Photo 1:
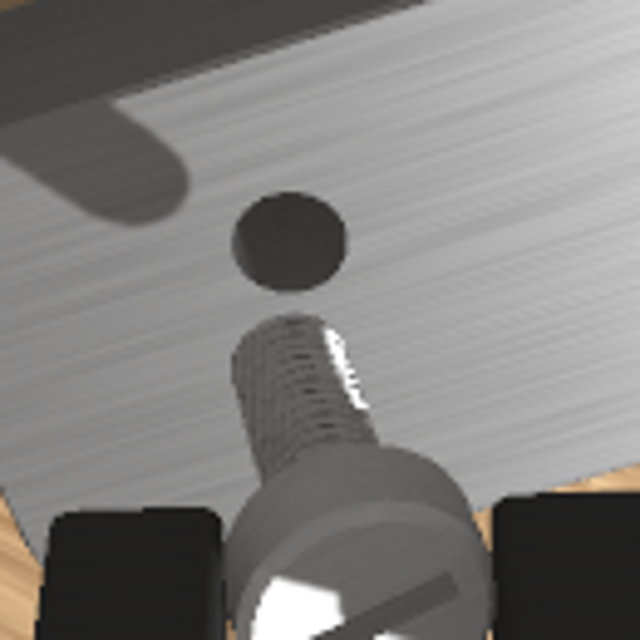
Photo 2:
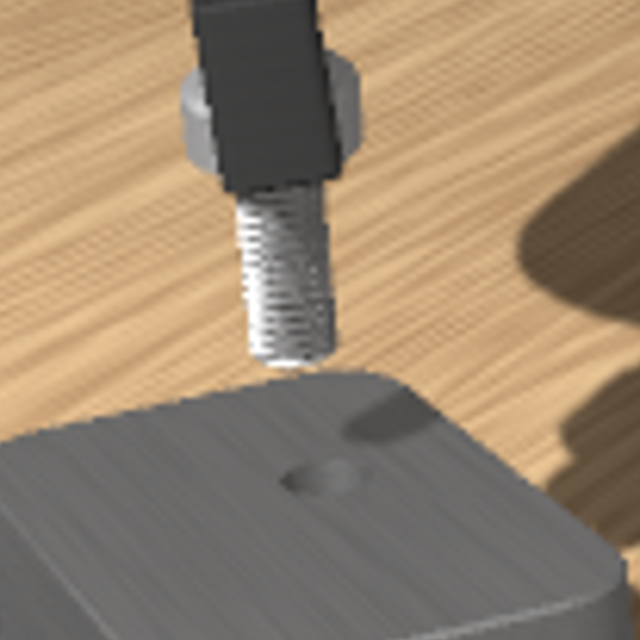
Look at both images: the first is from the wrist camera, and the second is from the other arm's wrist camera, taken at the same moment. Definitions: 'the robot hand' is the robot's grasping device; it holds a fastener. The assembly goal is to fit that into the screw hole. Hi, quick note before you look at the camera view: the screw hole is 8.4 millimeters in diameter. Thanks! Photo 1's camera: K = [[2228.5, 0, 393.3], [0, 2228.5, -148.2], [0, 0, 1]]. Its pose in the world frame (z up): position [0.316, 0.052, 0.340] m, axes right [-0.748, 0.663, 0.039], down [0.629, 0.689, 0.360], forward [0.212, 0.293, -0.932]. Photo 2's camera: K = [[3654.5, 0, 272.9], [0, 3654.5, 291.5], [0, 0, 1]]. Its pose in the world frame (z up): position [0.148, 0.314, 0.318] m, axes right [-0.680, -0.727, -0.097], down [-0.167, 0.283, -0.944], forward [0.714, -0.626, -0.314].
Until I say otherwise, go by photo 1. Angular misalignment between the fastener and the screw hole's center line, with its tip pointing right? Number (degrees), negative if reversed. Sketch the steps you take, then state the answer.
Tip at [287, 361]
20 mm back along its center line: [348, 550]
If it were straight, that would be at [285, 557]
The difference has a component of 62.6 px right
At about 17.07 px/mm, that's 62.6 / 17.07 = 3.7 mm
Its back end leans asin(3.7 / 20) = 11° that way, so its tip points left
Answer: -11
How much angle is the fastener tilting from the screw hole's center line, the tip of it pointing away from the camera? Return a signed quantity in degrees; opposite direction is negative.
1
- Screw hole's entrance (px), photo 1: [289, 242]
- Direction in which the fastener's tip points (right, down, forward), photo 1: [-0.22, -0.35, 0.91]
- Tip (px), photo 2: [294, 348]
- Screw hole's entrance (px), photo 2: [327, 477]
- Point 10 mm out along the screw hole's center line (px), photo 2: [316, 371]
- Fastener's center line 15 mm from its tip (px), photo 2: [280, 196]
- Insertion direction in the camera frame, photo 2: [0.10, 0.94, 0.31]
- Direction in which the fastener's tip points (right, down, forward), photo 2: [0.09, 0.87, 0.48]
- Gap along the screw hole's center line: 12.3 mm
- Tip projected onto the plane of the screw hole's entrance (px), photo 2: [307, 479]
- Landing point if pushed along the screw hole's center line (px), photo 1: [288, 263]
